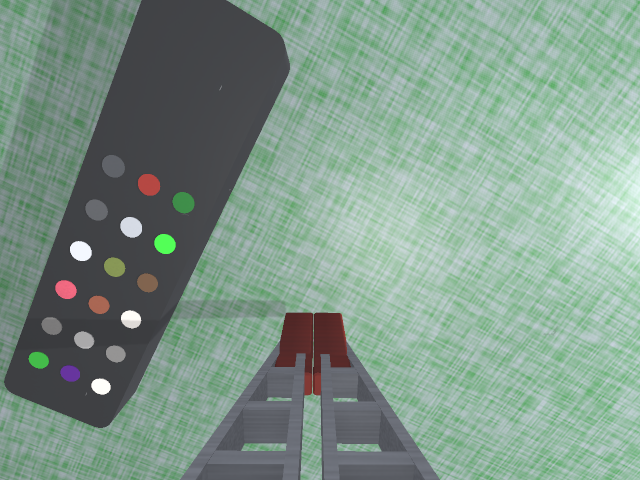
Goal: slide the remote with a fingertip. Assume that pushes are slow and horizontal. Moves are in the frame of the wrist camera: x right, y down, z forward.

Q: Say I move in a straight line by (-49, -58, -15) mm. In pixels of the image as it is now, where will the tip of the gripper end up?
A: (168, 161)

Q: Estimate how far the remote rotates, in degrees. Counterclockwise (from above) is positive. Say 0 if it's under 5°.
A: 22
